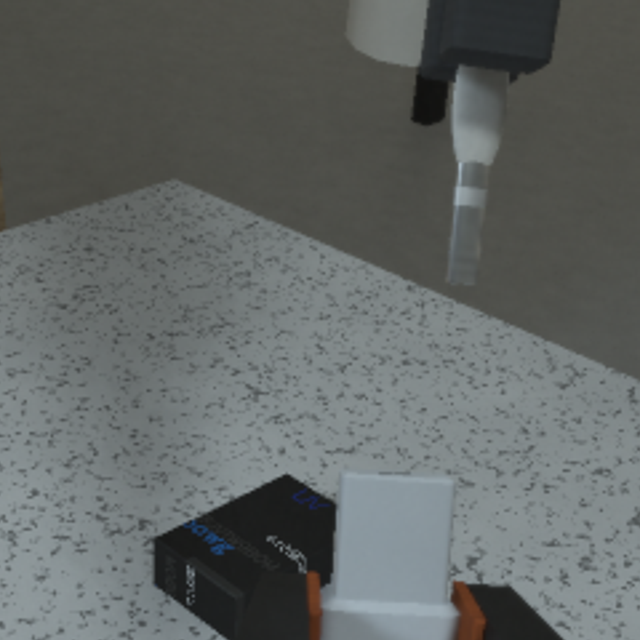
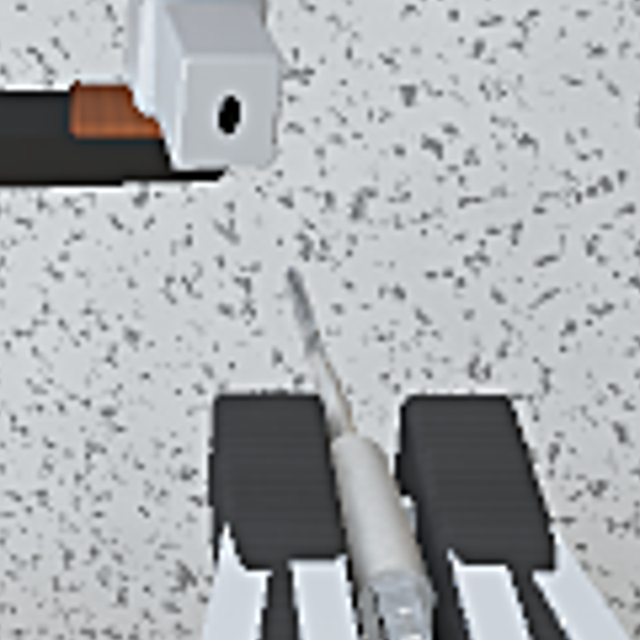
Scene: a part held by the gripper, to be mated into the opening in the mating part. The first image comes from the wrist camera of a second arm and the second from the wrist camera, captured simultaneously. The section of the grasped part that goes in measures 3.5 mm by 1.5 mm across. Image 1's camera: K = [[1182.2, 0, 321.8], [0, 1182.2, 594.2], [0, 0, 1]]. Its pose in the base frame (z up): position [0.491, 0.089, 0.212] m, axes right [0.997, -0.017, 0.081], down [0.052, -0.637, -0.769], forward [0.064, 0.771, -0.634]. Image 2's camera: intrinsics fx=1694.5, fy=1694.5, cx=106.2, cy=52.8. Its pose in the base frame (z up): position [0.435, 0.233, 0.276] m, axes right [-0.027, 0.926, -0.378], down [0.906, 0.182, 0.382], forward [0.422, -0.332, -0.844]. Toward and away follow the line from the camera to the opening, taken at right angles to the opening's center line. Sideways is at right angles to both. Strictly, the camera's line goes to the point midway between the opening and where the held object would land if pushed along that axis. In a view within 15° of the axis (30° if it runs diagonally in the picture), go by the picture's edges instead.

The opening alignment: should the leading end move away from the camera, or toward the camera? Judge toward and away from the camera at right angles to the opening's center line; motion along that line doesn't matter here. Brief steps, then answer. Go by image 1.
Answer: Image 1: leading end at (461, 284), opening at (396, 473)
Image 2: leading end at (294, 283), opening at (229, 115)
Let g be the gap along the axis, d the offset away from image 1's camera, and s the offset to the right in image 1
s ≈ 5.2 mm
In image 1 it looks 19.9 mm out along the axis: 1.0 g + 0.06 d = 19.9
In image 2 it looks -0.6 mm across the axis (right is positive): 0.85 d - 0.53 s = -0.6
Solving: g = 19.7 mm, d = 2.5 mm
Final answer: toward
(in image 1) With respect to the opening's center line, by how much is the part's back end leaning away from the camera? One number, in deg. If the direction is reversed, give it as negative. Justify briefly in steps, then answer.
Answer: If it were straight, the part would be seen about 95° from end-on
It's seen about 93° from end-on
Its back end leans 95 - 93 = 2° toward the camera, so its leading end points away from the camera
Final answer: -2
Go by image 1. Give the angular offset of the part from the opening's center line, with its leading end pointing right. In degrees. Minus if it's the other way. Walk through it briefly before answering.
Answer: Leading end at (461, 284)
10 mm back along its center line: (472, 182)
If it were straight, that would be at (469, 183)
The difference has a component of 2.6 px right
At about 9.88 px/mm, that's 2.6 / 9.88 = 0.3 mm
Its back end leans asin(0.3 / 10) = 2° that way, so its leading end points left
Final answer: -2
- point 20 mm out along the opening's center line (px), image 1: (410, 276)
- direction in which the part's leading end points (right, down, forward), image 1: [-0.08, 0.97, 0.22]
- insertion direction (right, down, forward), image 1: [-0.06, 0.98, 0.17]
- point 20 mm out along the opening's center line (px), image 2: (277, 227)
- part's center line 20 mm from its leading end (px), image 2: (343, 440)
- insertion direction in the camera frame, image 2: [-0.13, -0.42, 0.90]
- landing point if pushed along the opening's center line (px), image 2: (245, 167)
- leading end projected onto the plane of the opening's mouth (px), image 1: (446, 475)
